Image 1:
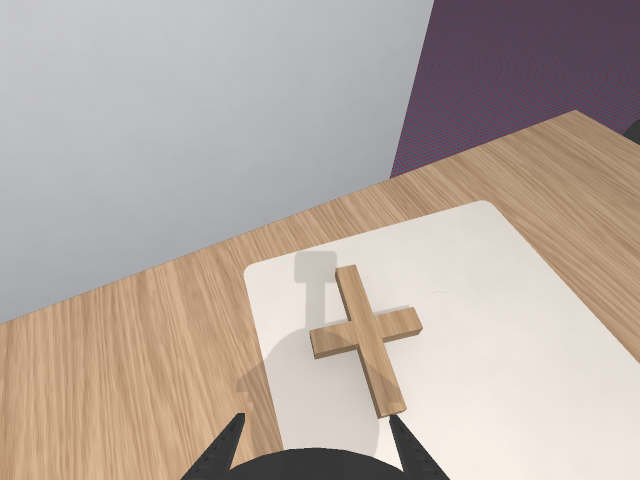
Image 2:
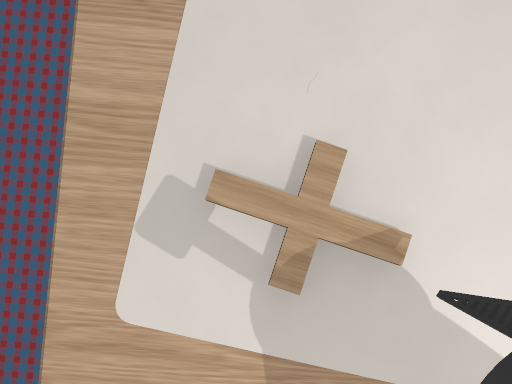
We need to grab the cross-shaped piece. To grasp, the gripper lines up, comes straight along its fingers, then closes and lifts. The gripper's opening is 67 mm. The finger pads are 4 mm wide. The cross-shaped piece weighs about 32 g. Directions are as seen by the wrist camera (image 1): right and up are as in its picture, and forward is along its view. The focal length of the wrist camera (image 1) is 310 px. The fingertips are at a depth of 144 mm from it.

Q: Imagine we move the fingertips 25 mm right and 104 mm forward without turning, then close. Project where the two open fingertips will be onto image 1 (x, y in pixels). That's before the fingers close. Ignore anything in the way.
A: [307, 342] and [391, 343]

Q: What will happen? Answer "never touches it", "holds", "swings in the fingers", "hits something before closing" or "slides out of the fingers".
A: holds
